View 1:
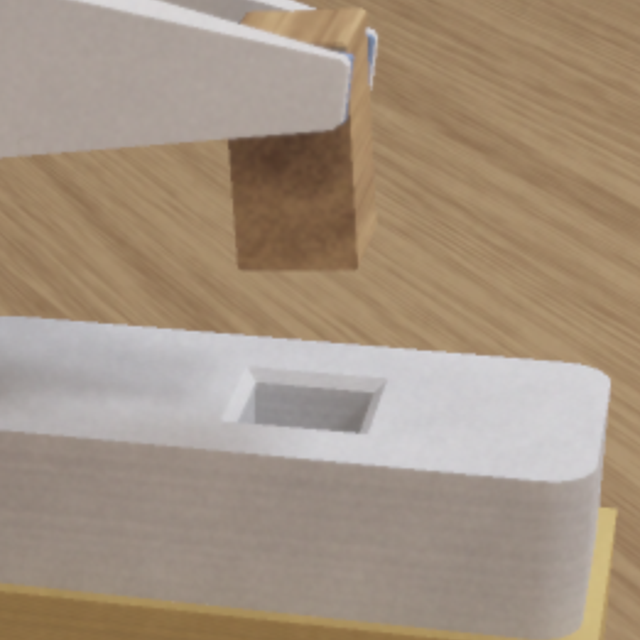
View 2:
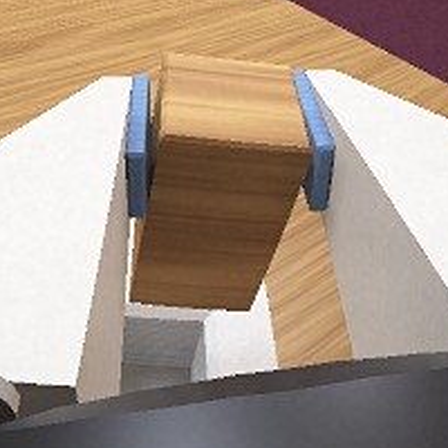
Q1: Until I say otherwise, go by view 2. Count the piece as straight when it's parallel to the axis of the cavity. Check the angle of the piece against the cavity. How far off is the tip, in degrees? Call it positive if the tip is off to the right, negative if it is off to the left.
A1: -2°

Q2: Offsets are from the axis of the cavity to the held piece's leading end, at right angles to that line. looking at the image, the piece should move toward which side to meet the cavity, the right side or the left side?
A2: the left side

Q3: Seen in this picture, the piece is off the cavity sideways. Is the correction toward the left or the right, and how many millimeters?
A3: Toward the left, 2.4 mm

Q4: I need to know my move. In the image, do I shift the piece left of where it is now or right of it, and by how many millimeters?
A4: Left of it, 2.4 mm

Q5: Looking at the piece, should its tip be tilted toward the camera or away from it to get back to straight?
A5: toward

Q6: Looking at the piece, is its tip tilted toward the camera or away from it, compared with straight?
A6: away

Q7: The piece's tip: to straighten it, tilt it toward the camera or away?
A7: Toward, by 5°.
